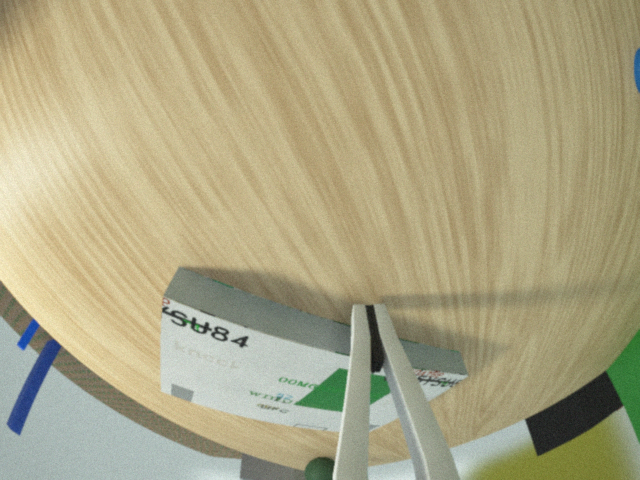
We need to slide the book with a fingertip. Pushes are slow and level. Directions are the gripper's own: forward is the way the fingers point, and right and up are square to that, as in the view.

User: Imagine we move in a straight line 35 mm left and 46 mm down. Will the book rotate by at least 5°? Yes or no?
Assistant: Yes

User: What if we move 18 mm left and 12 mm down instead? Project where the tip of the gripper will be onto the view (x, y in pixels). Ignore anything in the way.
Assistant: [331, 326]
